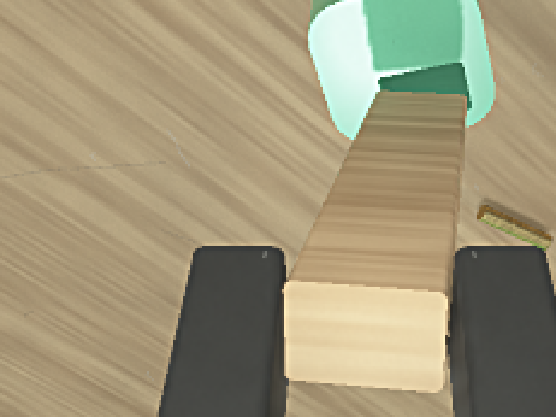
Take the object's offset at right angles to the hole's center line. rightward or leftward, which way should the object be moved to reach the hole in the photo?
rightward

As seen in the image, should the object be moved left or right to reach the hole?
Right

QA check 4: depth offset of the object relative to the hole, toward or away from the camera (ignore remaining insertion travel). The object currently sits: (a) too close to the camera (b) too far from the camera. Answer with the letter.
a

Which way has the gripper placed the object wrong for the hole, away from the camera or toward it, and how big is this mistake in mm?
Toward the camera, 3.5 mm.

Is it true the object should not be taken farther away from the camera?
No

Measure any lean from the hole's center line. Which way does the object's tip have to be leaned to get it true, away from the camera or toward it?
Toward

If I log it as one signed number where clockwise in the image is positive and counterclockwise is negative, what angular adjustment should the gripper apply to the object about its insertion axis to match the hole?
-13.5°

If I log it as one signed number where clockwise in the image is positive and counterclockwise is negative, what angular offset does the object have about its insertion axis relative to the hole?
13.5°

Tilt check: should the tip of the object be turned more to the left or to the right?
left
